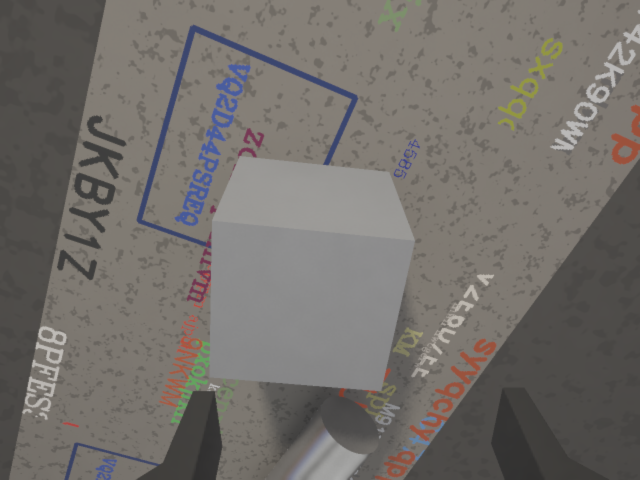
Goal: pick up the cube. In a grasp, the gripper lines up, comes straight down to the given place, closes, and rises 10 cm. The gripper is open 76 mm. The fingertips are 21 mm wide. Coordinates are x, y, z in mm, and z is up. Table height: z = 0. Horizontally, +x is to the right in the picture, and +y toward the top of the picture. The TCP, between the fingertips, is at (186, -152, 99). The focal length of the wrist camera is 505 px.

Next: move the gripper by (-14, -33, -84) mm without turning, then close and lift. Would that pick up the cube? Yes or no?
No

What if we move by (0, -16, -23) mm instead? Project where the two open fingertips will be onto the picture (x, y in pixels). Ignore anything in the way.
(235, 398) and (466, 396)
